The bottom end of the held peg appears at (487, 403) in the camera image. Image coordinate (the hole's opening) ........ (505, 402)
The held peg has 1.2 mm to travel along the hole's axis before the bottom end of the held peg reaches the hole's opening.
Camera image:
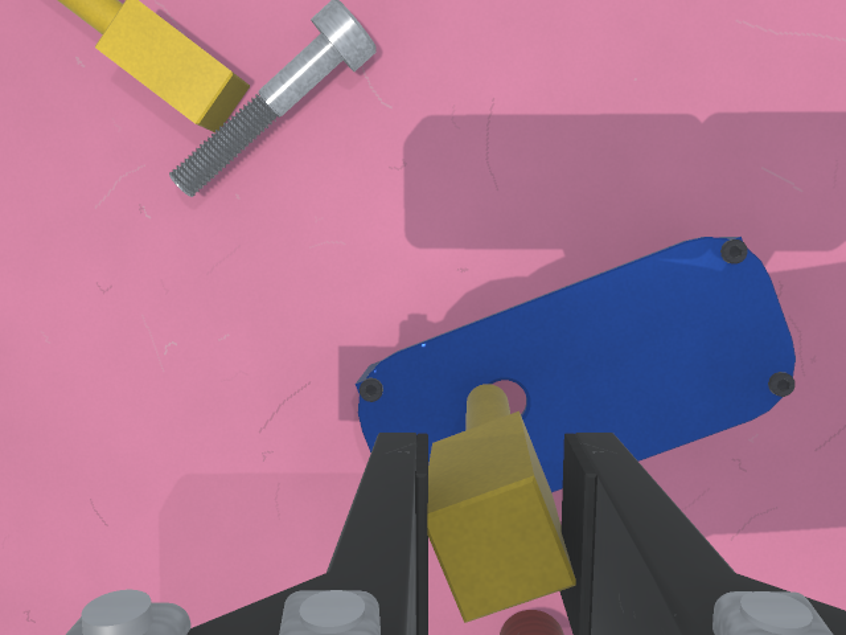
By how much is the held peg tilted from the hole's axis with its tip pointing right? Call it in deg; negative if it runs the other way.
1
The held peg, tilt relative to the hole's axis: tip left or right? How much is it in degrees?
Right, 1°
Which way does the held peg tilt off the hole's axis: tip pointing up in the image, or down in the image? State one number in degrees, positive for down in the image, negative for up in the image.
-3
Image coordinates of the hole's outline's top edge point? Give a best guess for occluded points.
(505, 381)
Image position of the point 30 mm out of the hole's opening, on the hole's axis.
(515, 439)
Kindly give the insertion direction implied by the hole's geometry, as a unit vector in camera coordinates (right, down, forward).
[0.05, -0.10, 0.99]
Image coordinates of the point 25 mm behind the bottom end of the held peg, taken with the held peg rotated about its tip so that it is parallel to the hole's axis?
(492, 432)
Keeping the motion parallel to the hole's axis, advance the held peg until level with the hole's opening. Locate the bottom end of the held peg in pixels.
(487, 401)
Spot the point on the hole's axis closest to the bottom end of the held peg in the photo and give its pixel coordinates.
(505, 404)
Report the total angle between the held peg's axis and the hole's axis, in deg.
3°
